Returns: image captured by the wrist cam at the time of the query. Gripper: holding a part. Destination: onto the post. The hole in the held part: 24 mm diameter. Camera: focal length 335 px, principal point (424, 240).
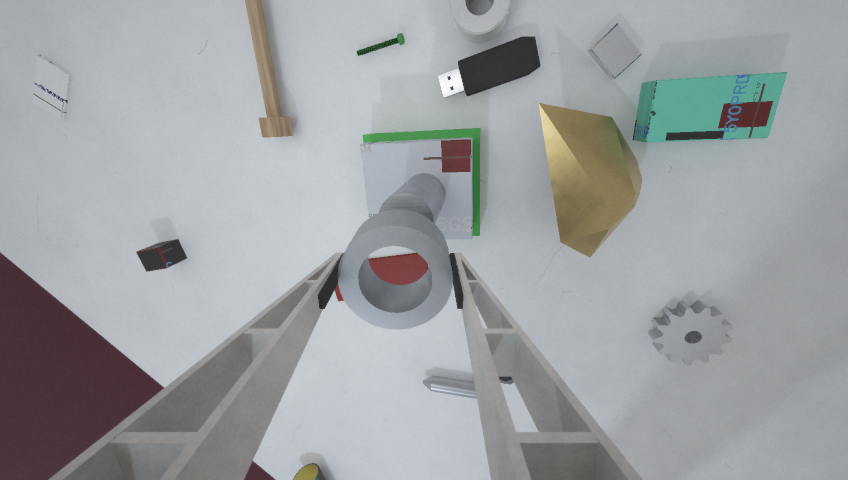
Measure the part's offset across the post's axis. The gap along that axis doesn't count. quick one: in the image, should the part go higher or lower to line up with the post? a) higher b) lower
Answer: a

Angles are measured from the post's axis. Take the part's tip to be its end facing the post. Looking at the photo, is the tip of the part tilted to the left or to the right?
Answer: To the left.

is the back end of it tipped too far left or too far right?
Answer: right
